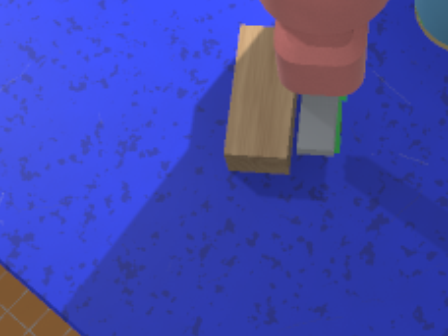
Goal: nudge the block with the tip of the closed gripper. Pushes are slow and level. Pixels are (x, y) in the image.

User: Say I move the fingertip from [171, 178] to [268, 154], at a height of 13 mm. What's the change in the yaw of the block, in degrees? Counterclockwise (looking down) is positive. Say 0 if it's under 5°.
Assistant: 29
